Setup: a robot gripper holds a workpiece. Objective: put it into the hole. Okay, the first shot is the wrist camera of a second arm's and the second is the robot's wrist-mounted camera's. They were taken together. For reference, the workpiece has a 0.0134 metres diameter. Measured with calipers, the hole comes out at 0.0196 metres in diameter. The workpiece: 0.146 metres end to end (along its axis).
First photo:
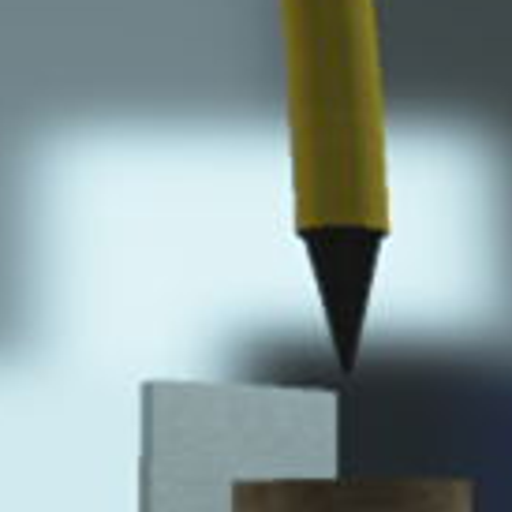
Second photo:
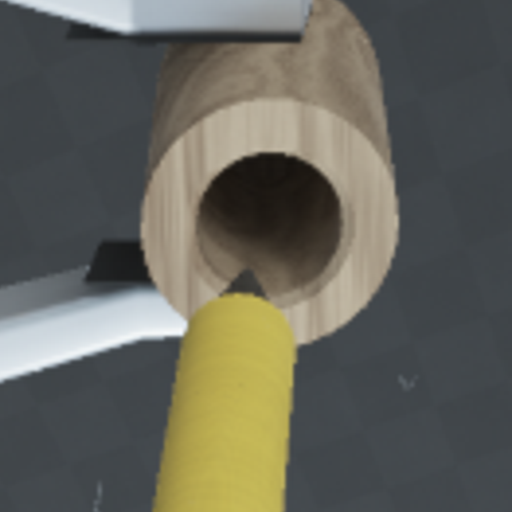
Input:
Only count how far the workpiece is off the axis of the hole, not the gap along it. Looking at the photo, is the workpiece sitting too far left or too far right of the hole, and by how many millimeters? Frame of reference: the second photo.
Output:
Too far left, 2.7 mm
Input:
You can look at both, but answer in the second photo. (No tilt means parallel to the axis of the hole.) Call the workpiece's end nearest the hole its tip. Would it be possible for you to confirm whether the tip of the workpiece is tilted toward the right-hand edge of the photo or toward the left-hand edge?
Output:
It is tilted toward the right-hand edge.
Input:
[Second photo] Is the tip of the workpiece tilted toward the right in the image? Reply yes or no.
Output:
yes
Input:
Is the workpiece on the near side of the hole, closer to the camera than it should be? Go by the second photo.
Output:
Yes
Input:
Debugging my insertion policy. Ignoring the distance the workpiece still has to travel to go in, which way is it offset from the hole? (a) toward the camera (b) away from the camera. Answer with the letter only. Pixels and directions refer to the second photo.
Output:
a
